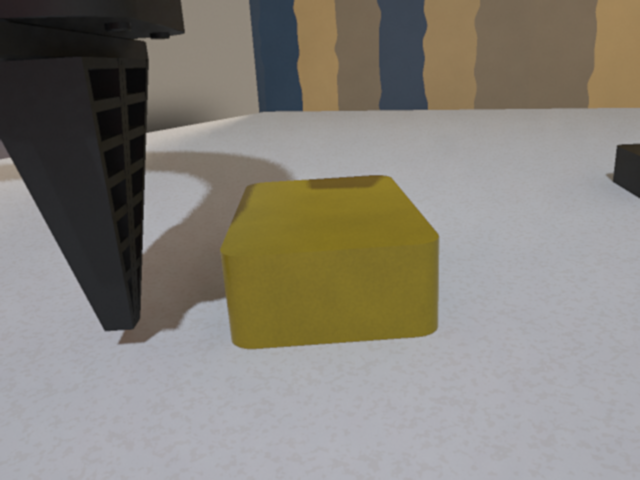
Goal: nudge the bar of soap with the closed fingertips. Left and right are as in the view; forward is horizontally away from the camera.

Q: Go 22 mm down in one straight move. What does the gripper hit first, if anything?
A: The table
